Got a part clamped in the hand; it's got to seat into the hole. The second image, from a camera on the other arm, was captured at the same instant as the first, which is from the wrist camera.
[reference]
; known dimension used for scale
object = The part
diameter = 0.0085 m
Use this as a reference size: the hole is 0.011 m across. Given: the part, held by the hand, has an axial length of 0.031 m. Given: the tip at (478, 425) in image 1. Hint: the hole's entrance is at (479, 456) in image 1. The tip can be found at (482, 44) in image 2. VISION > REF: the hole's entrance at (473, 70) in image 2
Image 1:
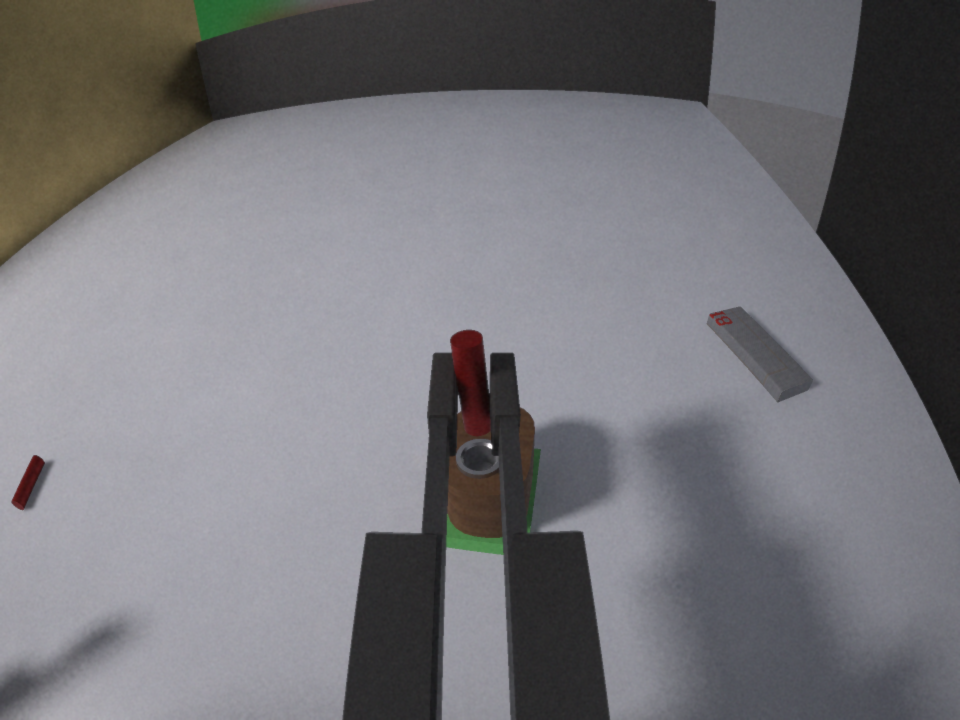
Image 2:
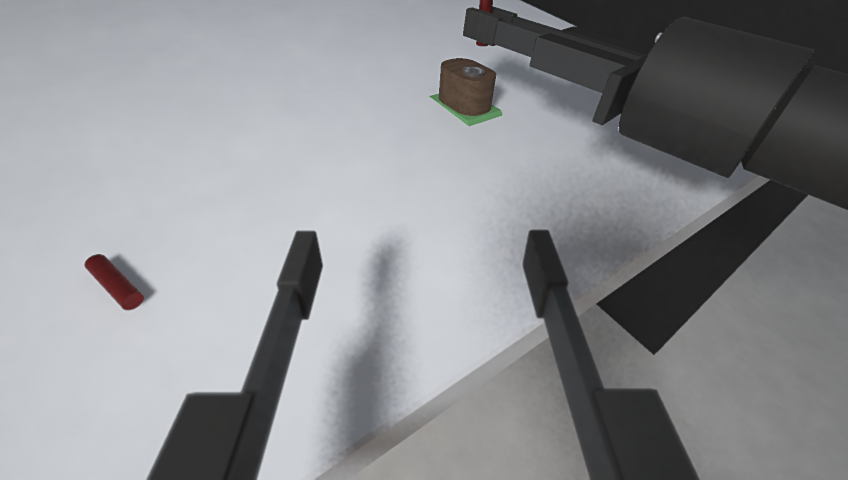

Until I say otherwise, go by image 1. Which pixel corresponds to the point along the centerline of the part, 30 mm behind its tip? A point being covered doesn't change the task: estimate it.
(466, 342)

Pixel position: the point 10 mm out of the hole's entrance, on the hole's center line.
(478, 435)

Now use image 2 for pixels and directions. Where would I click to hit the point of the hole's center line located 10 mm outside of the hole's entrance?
(475, 55)

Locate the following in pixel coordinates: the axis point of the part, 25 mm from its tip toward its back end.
(486, 3)

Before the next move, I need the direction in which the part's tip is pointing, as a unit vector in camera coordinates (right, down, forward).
[0.00, 0.72, 0.69]

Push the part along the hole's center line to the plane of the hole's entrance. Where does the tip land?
(478, 71)

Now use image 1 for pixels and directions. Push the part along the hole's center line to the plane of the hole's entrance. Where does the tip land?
(481, 466)

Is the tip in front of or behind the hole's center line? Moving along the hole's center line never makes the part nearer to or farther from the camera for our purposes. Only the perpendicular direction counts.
in front

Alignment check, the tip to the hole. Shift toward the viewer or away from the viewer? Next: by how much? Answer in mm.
away, 4 mm

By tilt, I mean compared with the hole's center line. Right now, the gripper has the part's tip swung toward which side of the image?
Right

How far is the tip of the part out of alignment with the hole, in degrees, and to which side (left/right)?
3 degrees, right
